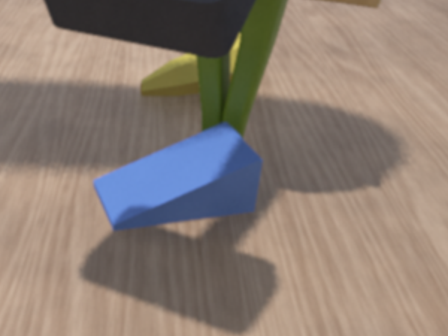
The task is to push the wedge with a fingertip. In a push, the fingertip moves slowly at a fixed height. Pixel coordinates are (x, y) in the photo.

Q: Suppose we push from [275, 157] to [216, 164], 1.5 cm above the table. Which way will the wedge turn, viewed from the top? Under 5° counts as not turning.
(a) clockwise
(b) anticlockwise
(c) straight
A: c
